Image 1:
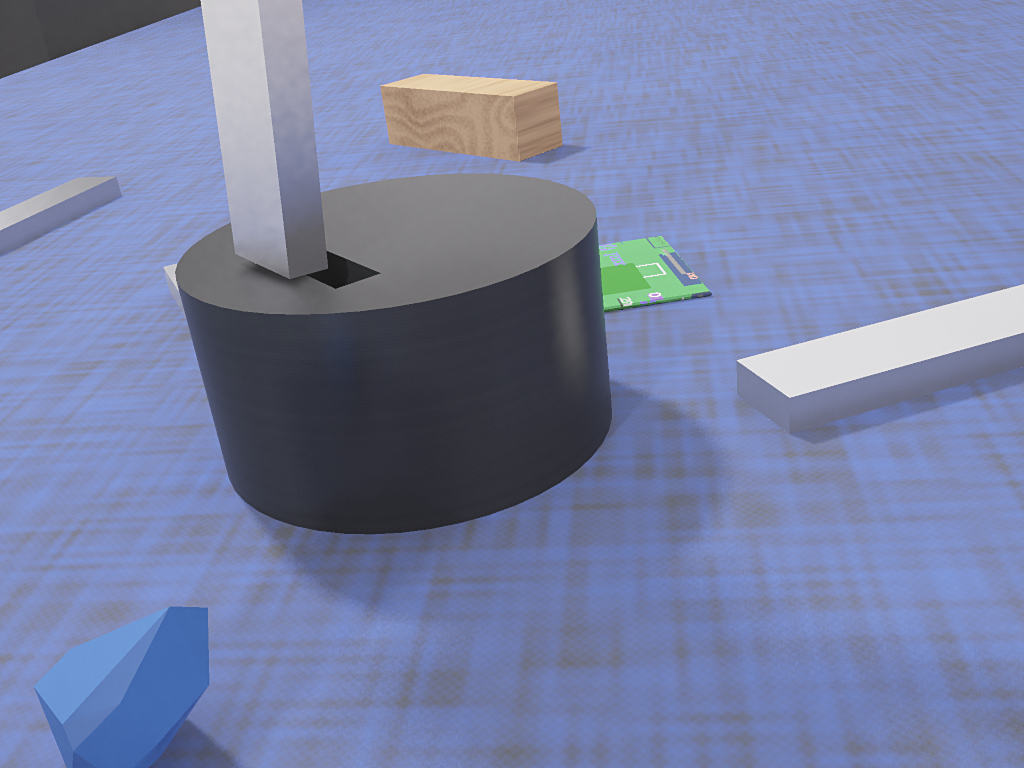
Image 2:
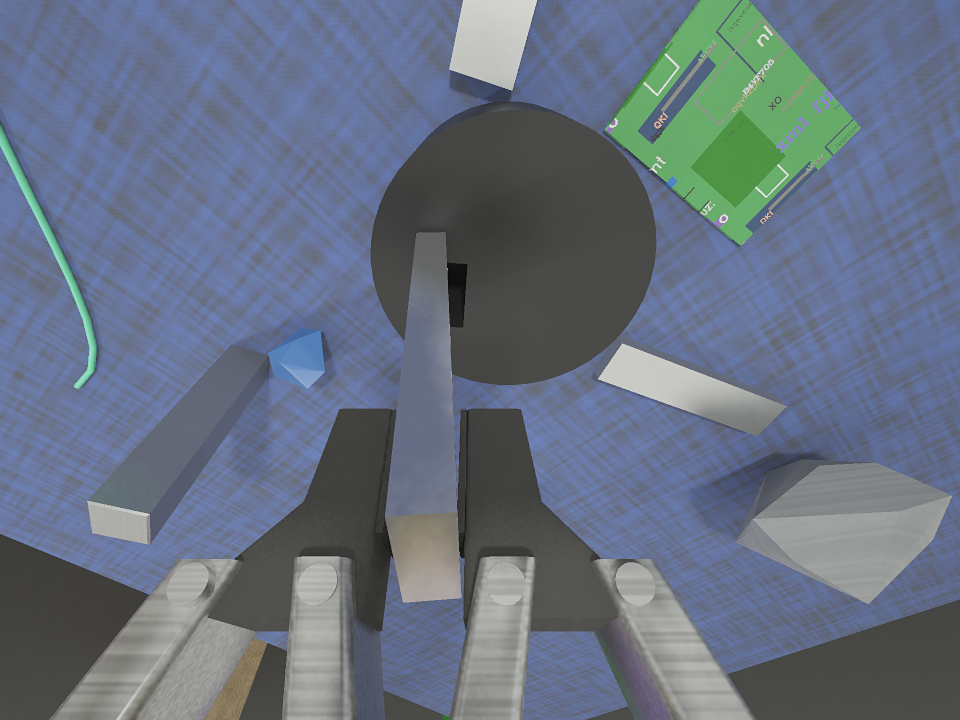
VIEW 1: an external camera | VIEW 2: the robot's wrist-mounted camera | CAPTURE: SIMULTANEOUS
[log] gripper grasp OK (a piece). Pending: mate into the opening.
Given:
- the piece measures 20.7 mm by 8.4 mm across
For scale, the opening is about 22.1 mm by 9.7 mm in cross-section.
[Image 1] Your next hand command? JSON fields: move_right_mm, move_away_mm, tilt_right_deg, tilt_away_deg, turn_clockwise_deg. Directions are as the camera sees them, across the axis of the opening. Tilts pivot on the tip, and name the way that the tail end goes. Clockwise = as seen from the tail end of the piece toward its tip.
{"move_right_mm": 8.9, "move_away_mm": -7.0, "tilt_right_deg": -5, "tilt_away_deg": 1, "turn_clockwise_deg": 5}
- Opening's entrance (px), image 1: (330, 268)
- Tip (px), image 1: (280, 260)
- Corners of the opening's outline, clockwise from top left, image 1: (281, 263), (325, 250), (381, 273), (335, 288)
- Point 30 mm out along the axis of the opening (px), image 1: (299, 110)
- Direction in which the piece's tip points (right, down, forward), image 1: [0.02, 0.90, 0.43]
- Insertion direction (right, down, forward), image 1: [0.11, 0.89, 0.44]
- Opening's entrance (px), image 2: (449, 296)
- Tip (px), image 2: (433, 266)
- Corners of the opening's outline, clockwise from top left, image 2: (435, 261), (467, 264), (463, 327), (433, 325)
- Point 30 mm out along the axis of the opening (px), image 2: (443, 345)
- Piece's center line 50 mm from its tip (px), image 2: (431, 365)
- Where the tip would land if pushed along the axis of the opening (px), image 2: (433, 264)
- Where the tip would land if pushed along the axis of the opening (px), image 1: (281, 265)
